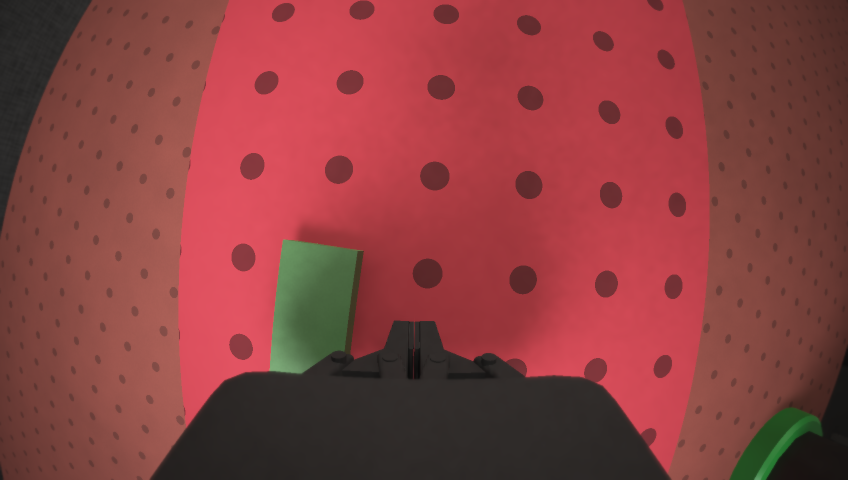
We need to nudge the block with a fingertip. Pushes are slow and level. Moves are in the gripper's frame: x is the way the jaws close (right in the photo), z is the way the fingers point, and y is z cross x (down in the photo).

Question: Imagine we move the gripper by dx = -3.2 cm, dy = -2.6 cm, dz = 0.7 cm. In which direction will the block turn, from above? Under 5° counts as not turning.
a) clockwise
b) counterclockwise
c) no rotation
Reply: b

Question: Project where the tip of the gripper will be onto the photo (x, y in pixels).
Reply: (330, 264)
